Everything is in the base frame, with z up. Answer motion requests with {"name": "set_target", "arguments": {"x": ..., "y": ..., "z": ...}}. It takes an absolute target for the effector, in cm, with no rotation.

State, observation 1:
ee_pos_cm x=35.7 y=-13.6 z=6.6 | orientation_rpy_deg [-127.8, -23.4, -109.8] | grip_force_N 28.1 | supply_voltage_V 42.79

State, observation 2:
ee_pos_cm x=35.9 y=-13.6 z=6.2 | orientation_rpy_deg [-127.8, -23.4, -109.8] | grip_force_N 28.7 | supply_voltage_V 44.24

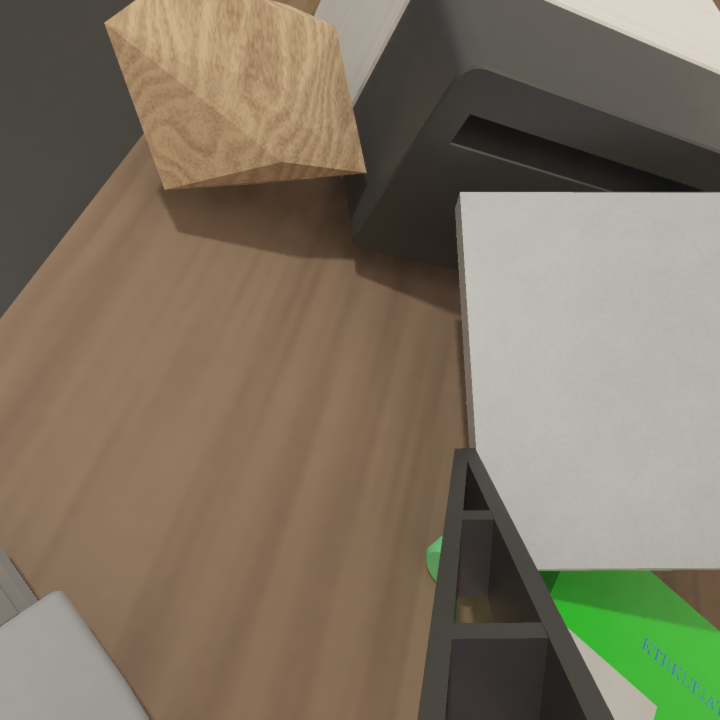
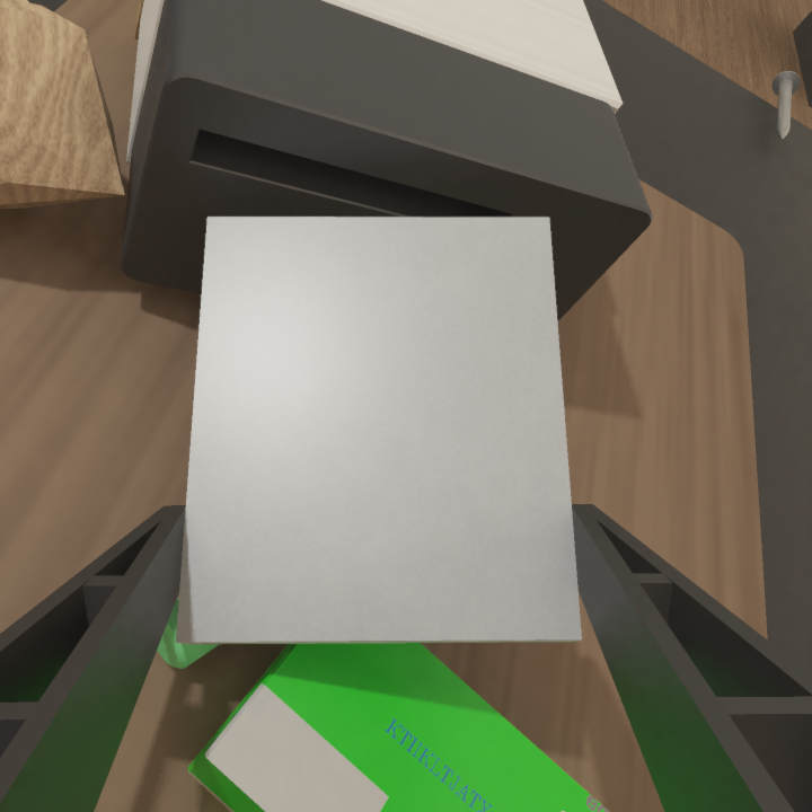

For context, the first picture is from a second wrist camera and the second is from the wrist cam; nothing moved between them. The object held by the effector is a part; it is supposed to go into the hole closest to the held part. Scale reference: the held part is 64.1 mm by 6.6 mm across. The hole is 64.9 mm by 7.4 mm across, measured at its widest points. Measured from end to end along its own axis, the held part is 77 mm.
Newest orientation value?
[-127.8, -23.4, -109.8]
